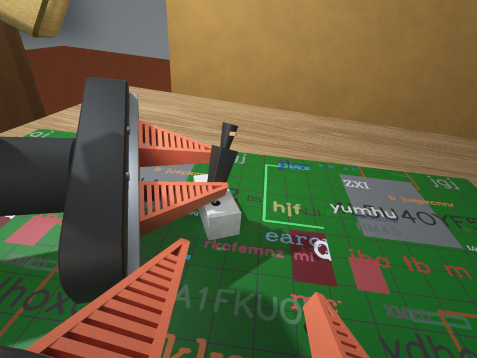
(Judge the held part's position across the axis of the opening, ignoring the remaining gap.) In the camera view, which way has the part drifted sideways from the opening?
To the left
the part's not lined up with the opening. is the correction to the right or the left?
to the right
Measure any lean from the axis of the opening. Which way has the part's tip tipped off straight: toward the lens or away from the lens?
Toward the lens, by 25°.
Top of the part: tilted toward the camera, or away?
Away
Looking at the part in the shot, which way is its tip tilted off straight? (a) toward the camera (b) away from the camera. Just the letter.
a
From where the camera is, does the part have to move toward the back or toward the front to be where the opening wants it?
back
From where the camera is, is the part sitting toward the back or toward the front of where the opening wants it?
front
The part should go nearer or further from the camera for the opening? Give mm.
Further, 3.9 mm.
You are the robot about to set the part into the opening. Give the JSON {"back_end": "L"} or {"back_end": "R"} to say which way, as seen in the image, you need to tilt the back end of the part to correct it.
{"back_end": "L"}
